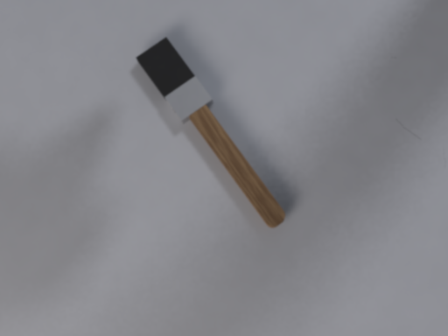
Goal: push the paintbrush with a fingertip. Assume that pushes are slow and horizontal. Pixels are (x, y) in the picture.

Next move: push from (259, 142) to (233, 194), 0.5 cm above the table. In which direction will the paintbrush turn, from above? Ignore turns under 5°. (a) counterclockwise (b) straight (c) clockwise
c
